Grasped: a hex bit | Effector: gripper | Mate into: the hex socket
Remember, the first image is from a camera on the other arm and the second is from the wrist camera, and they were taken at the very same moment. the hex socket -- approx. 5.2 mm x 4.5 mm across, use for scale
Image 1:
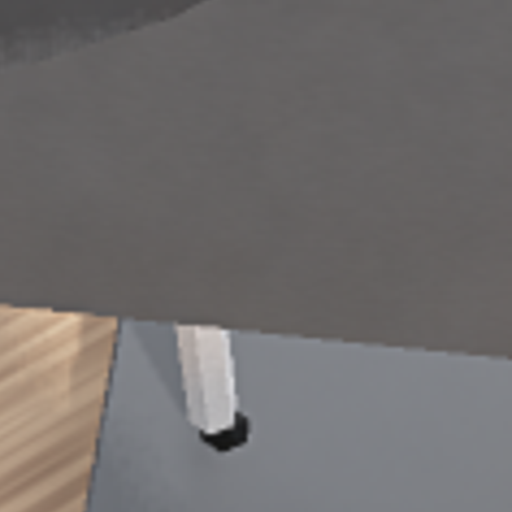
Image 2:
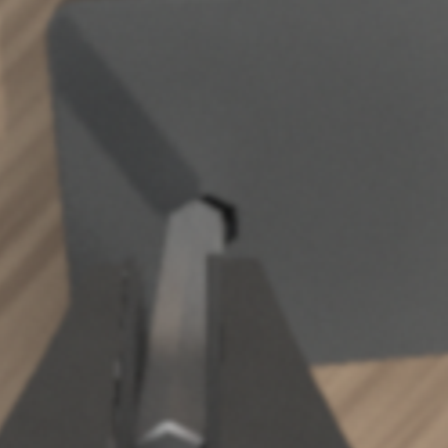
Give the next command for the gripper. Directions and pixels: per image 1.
Tilt the hex bit's back end 2° to the right, pivoting on its tip. Turn it 2° anticlockwise, as seen from its back end. Shift the hex bit 1.0 mm to the right and 0.6 mm nearer to the camera. Then guide it straight in.
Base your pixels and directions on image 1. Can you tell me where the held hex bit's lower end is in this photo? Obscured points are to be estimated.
(213, 414)
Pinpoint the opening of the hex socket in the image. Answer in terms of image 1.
(224, 429)
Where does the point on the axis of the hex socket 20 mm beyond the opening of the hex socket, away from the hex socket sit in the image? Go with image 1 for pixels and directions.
(218, 307)
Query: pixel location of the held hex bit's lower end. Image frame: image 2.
(196, 226)
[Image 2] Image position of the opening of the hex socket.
(210, 224)
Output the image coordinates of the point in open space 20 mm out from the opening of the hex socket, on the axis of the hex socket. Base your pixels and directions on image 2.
(211, 311)
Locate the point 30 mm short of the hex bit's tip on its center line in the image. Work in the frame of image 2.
(178, 380)
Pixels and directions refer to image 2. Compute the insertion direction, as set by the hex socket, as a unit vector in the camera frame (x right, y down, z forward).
[-0.04, -0.11, 0.99]
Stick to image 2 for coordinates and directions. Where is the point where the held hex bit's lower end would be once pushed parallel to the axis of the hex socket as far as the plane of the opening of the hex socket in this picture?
(196, 220)
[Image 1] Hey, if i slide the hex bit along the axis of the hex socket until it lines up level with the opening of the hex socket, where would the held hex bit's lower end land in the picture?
(214, 424)
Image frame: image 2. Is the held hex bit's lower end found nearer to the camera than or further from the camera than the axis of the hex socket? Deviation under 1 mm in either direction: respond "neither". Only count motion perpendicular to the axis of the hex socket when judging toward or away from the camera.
neither
